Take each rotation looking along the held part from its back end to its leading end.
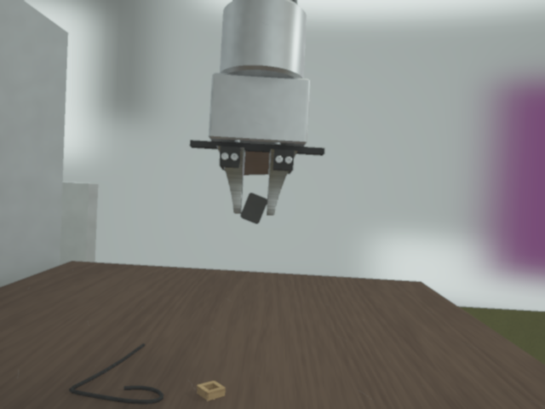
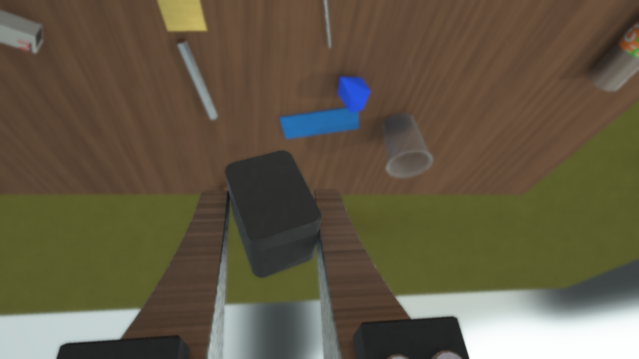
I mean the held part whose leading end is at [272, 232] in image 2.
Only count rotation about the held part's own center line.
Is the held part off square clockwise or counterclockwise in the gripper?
counterclockwise

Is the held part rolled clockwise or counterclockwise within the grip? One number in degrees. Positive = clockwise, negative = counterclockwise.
-18.7
